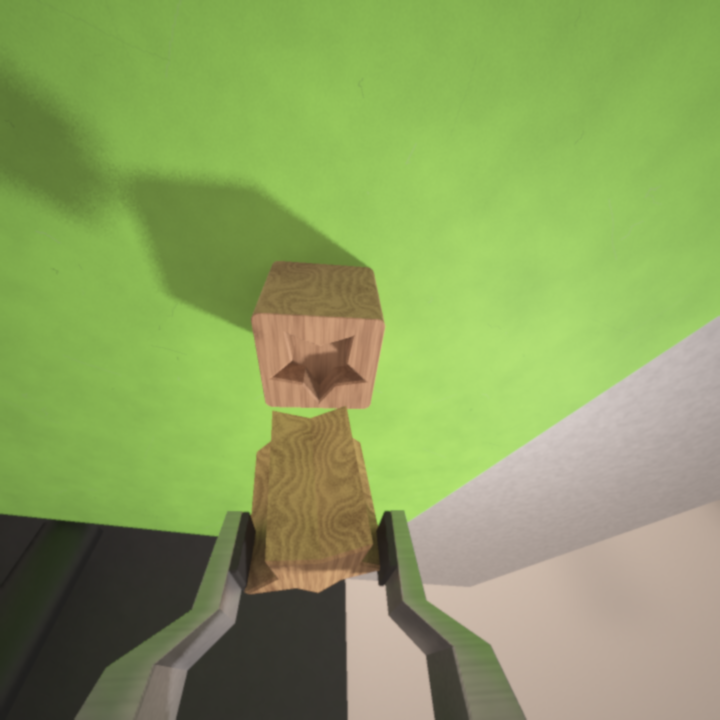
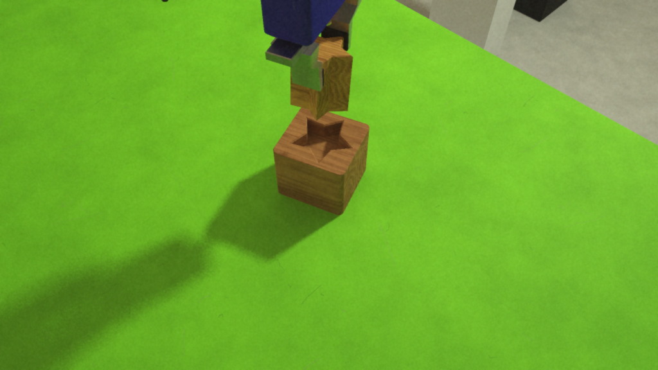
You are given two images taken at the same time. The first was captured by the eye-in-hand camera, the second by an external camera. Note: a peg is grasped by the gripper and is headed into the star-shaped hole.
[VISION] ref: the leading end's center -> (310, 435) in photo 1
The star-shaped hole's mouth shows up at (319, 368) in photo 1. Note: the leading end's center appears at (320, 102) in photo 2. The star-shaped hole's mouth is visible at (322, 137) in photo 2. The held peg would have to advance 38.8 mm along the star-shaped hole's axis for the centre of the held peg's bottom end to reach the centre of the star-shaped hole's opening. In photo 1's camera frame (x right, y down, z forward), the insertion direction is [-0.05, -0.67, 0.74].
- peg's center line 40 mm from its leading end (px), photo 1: (318, 551)
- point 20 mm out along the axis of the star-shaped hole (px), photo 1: (317, 400)
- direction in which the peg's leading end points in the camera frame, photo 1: [-0.17, -0.67, 0.72]
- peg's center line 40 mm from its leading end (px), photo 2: (322, 54)
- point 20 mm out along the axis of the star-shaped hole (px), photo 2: (321, 119)
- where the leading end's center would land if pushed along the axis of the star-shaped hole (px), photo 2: (320, 139)
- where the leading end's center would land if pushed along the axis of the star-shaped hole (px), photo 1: (315, 368)
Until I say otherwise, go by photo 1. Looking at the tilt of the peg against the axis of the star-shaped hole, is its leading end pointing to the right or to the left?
left
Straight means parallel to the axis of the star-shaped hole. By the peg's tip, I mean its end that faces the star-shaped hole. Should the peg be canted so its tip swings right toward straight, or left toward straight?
Right
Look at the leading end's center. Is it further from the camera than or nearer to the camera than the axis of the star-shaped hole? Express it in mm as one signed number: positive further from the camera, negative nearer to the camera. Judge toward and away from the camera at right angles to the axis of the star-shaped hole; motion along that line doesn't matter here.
0
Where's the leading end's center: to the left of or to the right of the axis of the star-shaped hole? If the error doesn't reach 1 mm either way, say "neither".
left
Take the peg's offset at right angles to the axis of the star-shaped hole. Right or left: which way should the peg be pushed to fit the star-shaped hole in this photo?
It should be pushed to the right.
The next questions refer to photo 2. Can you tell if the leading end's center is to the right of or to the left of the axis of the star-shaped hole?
left
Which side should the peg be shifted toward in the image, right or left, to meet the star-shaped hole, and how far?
Right, 1 mm
